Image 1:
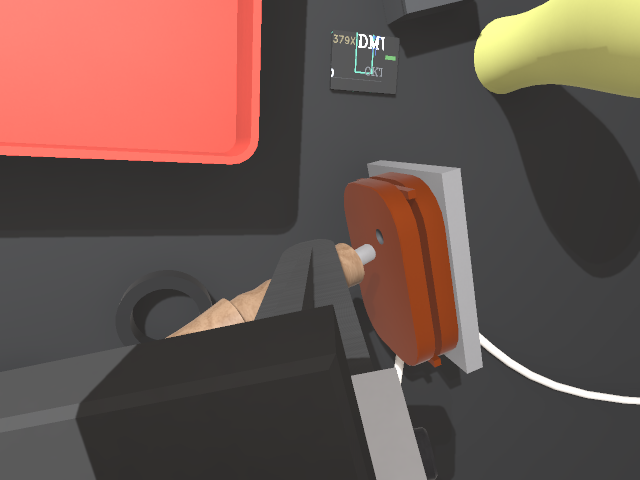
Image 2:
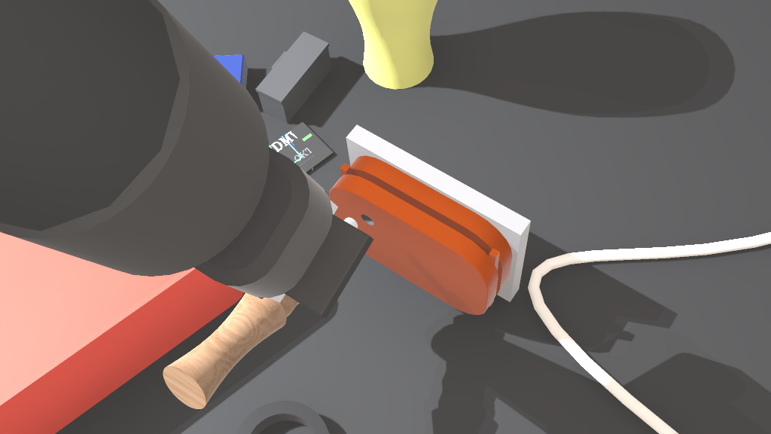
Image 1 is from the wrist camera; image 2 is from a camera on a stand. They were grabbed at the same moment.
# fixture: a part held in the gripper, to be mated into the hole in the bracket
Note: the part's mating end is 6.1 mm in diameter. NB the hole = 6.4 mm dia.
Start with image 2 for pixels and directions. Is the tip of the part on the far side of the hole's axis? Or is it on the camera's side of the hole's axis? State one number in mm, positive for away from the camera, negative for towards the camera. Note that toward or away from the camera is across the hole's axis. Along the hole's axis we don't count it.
-11
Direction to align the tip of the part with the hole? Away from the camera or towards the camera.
away
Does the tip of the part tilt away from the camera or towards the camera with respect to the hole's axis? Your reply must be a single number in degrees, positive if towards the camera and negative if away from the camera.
-19.6
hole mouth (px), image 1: (379,236)
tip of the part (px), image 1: (369,251)
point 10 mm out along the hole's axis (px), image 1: (356,244)
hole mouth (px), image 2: (367,219)
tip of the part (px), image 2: (351,223)
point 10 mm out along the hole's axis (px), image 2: (353,238)
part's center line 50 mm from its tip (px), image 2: (273,299)
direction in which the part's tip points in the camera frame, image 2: [0.53, -0.53, 0.66]
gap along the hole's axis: 10 mm
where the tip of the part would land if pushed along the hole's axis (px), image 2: (365,205)
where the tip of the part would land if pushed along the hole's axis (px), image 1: (393,243)
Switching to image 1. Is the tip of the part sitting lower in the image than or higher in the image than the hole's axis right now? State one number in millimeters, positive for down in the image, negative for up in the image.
+4
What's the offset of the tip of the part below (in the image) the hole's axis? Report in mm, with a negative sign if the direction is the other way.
+4
